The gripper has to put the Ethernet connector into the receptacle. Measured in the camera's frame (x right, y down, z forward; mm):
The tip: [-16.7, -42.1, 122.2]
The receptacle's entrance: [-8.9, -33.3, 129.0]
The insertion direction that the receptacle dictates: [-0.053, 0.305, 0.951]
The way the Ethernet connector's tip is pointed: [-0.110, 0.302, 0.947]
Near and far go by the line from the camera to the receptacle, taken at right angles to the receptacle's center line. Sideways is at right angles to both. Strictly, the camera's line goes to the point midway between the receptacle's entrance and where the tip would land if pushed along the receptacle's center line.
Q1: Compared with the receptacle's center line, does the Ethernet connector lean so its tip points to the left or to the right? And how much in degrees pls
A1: Left, 3 degrees
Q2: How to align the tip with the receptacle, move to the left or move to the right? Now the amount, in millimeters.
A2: Right, 7.6 mm
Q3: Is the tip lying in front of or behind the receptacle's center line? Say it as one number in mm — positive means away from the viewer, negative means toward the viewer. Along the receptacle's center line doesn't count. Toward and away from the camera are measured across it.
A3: 7.0
